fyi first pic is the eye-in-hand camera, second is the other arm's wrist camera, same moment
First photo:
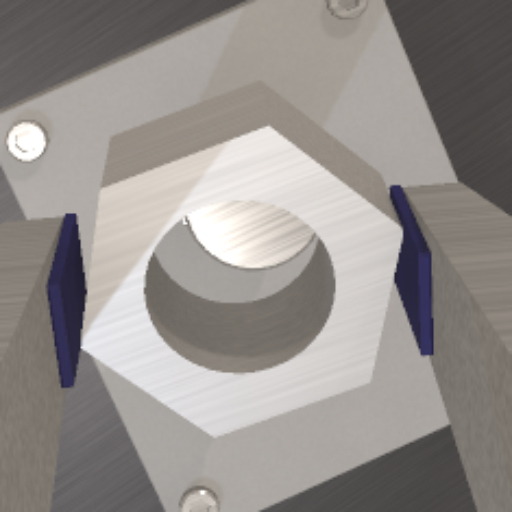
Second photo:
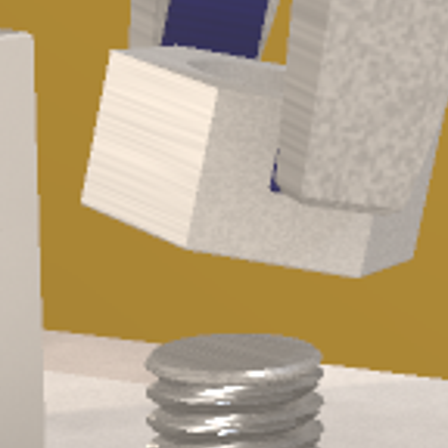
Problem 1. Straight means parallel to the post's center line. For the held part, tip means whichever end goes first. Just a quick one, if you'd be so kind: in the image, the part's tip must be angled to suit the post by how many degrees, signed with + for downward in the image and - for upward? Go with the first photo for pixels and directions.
+12.2°
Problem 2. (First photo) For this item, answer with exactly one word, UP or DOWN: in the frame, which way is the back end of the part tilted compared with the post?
DOWN
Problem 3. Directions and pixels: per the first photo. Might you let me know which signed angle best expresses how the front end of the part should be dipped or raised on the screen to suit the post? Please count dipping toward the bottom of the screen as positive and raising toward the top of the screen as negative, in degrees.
+12.2°
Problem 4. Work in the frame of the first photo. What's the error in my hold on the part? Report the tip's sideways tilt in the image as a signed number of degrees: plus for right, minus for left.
2.7°
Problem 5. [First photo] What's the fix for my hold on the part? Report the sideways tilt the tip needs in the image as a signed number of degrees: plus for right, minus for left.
-2.7°
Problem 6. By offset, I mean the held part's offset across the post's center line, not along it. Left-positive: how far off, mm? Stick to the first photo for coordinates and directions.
4 mm
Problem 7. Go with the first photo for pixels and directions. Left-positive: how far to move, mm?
-4 mm
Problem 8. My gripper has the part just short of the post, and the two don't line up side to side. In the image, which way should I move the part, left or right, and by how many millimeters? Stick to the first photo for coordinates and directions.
Right, 4 mm
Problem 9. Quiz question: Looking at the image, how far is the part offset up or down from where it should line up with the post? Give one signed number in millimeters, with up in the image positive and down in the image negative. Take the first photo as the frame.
-1 mm
